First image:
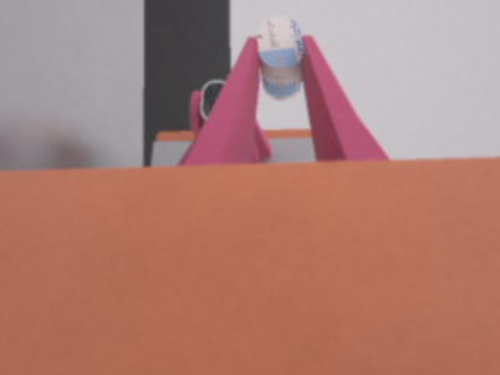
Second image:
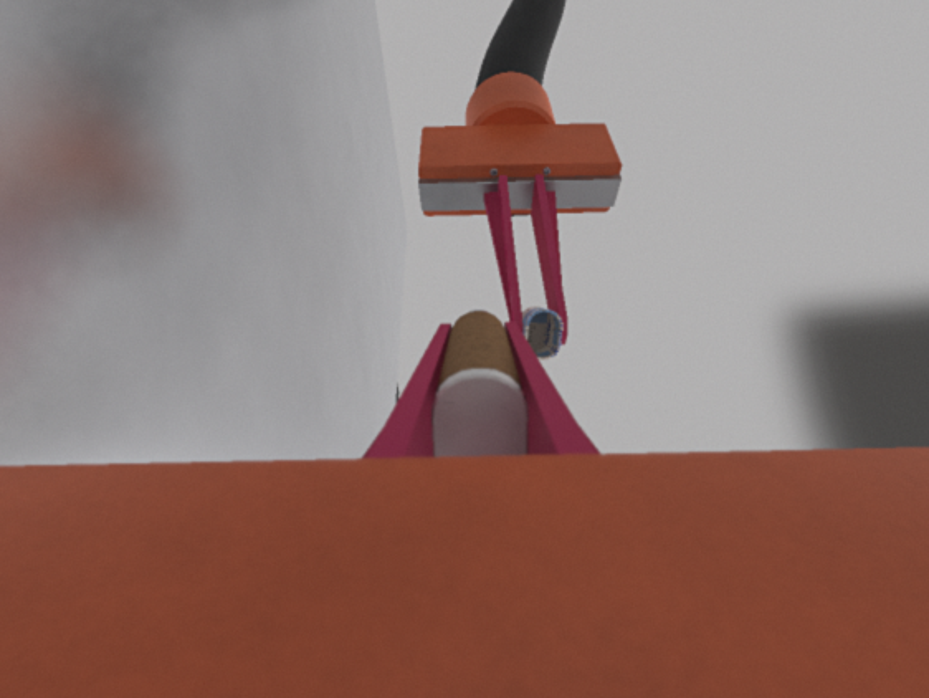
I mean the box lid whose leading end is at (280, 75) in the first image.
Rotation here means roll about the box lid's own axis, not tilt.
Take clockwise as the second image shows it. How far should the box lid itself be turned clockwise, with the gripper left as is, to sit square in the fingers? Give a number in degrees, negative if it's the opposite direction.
-6

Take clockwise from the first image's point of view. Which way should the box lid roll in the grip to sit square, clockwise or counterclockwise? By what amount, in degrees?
6° clockwise

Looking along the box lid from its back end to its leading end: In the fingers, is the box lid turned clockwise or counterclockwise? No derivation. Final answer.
counterclockwise
